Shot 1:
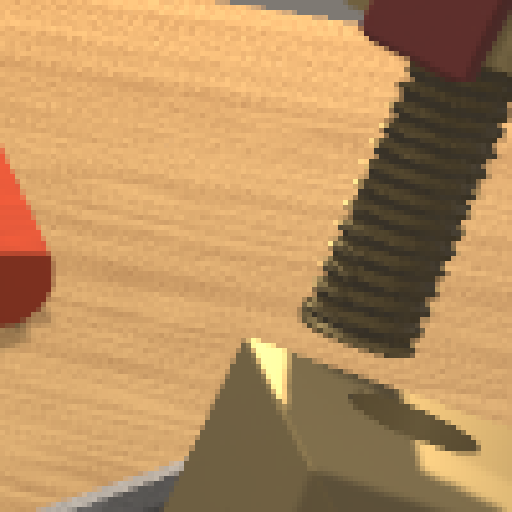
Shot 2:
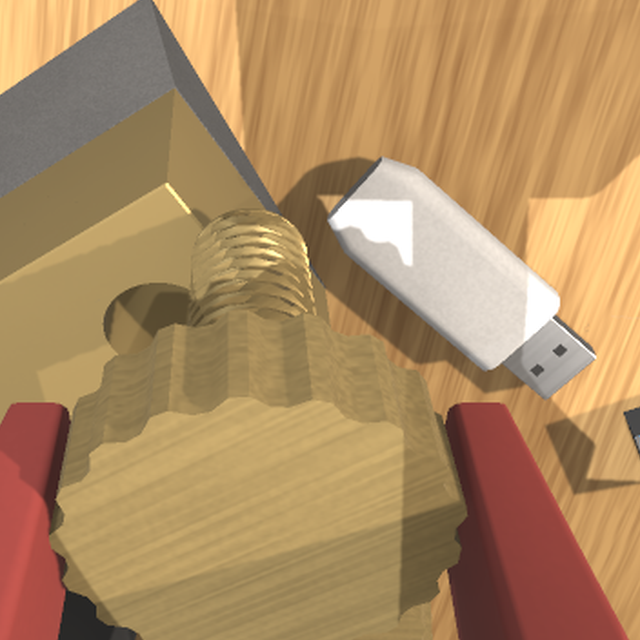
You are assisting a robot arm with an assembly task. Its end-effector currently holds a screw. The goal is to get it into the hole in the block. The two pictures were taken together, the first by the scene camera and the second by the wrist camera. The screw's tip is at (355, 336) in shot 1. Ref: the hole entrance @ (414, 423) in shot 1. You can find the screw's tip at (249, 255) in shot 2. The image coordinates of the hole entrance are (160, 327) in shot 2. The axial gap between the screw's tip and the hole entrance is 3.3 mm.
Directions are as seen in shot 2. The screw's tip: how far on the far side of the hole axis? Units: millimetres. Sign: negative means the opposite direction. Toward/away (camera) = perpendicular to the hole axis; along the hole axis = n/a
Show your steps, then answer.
Shot 2: leading end at (249, 255), hole at (160, 327)
Shot 1: leading end at (355, 336), hole at (414, 423)
Let g be the gap along the axis, d the offset away from shot 2's camera, and s the offset to the right in shot 2
s ≈ 12.4 mm
In shot 2 it looks -10.7 mm out along the axis: 0.65 g + 0.76 d - 0.05 s = -10.7
In shot 1 it looks 6.5 mm out along the axis: 0.98 g - 0.06 d + 0.19 s = 6.5
Solving: g = 3.2 mm, d = -16.0 mm
Final answer: -16.0
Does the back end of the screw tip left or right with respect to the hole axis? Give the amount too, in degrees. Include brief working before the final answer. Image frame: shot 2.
Leading end at (249, 255)
30 mm back along its center line: (254, 408)
If it were straight, that would be at (256, 415)
The difference has a component of 2.6 px left
At about 9.12 px/mm, that's 2.6 / 9.12 = 0.3 mm
Its back end leans asin(0.3 / 30) = 1° that way, so its leading end points right
Final answer: 1° left
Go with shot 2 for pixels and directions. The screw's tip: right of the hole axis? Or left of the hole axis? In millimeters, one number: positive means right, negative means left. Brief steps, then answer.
Leading end at (249, 255), hole at (160, 327)
Gap along the axis ≈ 3.3 mm
Pushed straight in, it lands at (249, 241)
Its miss has a component of 86.6 px right
Scale that way ≈ 7.0 px/mm
Offset = 86.6 / 7.0 = 12.4 mm
Final answer: 12.4
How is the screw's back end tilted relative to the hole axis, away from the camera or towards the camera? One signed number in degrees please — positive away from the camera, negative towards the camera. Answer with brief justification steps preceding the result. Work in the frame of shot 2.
If it were straight, the screw would be seen about 36° from end-on
It's seen about 33° from end-on
Its back end leans 36 - 33 = 3° towards the camera, so its leading end points away from the camera
Final answer: -3
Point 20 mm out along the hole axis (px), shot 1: (488, 261)
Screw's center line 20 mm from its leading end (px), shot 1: (421, 181)
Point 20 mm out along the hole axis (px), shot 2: (153, 425)
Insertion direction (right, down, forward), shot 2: [-0.03, -0.66, 0.75]
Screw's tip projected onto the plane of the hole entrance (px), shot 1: (343, 362)
